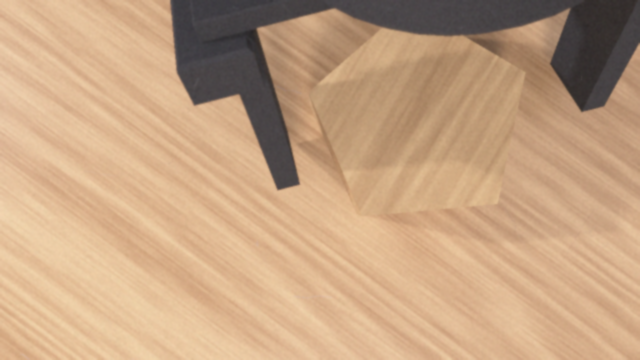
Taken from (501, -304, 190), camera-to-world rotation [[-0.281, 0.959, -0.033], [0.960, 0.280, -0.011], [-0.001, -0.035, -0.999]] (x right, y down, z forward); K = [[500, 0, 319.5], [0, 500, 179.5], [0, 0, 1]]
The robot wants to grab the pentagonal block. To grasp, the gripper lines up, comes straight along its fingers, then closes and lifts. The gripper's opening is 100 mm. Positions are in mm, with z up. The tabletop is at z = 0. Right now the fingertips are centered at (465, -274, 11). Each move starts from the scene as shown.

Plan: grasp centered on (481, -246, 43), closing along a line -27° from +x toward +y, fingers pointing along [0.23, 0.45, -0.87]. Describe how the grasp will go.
The fingers miss it, and close on air.

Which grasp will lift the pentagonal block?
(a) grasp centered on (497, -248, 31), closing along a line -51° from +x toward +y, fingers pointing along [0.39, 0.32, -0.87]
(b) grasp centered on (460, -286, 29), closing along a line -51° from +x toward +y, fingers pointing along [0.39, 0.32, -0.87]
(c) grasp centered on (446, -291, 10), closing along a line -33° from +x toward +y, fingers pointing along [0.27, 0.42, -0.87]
(c)

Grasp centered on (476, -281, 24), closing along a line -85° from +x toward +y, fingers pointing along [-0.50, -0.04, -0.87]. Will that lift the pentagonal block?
No

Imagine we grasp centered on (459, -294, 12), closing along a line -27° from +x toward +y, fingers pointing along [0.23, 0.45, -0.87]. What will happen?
It's held firmly, and lifts cleanly.

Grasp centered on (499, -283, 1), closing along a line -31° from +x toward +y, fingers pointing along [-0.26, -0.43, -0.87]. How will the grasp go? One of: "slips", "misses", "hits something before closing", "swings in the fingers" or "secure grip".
hits something before closing

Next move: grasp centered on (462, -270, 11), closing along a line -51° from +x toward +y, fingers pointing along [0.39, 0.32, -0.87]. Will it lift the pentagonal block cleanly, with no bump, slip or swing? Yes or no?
Yes
